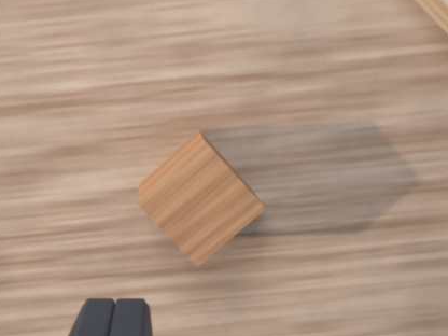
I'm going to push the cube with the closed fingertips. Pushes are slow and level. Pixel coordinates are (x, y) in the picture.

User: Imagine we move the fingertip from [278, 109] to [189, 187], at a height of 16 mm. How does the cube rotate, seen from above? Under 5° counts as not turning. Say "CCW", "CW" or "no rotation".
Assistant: CCW
